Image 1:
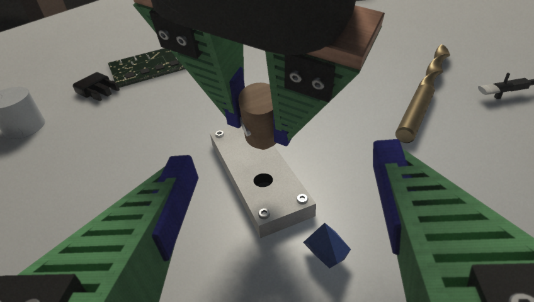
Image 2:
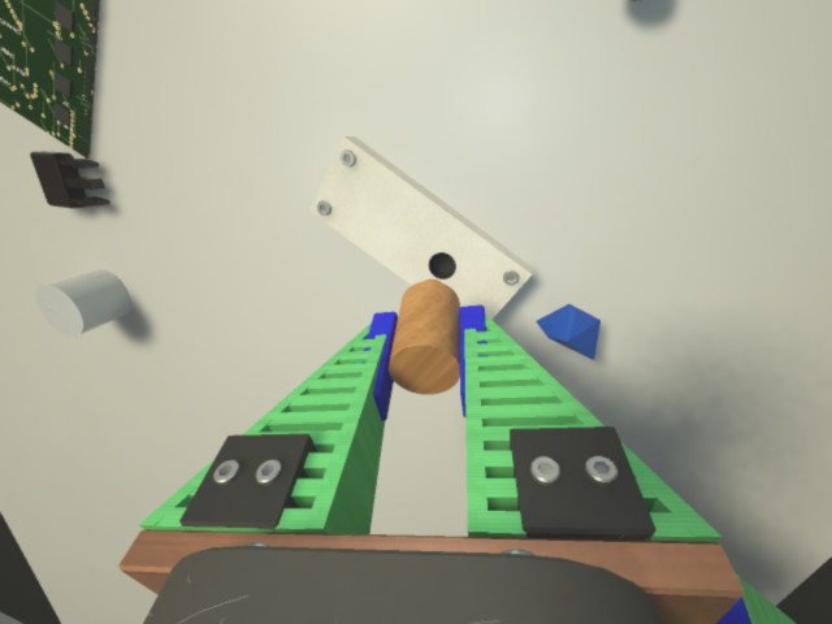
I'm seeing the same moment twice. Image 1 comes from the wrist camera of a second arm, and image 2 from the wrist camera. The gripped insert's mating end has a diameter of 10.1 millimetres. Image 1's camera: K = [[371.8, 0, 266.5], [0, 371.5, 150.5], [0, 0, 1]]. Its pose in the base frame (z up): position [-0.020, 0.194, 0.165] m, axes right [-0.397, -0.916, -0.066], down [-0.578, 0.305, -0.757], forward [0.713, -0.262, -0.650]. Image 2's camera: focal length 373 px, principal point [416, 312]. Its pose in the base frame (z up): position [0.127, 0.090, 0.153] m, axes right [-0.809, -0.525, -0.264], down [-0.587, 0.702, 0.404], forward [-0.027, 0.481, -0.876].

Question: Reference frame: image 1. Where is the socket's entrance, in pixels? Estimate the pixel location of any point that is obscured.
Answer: [263, 180]
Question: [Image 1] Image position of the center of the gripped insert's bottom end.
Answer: [263, 142]
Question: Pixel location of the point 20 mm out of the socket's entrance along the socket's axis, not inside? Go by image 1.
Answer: [260, 154]
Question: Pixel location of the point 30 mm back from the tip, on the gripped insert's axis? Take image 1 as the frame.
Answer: [259, 106]
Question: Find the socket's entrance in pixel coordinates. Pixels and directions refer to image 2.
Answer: [442, 266]
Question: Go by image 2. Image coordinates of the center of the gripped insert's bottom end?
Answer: [431, 291]
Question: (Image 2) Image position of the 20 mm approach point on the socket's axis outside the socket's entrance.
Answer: [430, 282]
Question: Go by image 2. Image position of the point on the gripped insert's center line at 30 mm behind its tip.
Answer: [426, 355]
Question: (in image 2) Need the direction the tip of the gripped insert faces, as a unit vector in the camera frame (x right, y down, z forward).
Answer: [0.08, -0.62, 0.78]
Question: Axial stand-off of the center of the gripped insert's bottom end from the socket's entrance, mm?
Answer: 29.3 mm
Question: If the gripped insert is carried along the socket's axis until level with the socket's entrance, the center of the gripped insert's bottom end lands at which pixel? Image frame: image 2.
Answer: [448, 265]
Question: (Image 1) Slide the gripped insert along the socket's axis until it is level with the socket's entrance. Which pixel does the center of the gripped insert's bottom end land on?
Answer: [267, 180]
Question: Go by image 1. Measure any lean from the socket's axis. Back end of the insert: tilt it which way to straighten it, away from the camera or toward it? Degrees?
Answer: Away from the camera, 17°
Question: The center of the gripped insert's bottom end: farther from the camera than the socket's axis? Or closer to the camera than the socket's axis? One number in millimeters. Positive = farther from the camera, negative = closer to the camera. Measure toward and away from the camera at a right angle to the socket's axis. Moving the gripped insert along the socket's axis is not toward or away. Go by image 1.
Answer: -1.0
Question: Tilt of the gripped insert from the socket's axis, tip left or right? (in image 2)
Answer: left
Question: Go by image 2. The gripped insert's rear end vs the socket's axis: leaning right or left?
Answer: right
